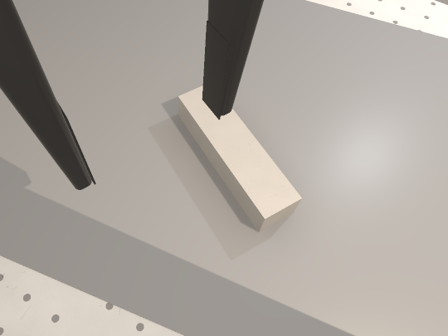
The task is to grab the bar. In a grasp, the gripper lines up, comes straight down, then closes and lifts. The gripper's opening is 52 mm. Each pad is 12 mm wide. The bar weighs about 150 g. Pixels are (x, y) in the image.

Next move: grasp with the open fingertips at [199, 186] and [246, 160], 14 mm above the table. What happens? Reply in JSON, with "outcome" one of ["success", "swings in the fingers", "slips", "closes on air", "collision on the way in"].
{"outcome": "collision on the way in"}
